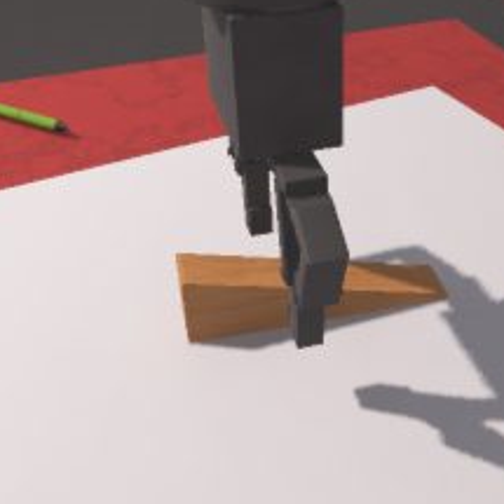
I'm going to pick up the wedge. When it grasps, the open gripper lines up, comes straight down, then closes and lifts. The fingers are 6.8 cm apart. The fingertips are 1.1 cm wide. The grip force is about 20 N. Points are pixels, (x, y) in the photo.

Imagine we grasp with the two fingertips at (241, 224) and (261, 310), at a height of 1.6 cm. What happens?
It's held firmly, and lifts cleanly.
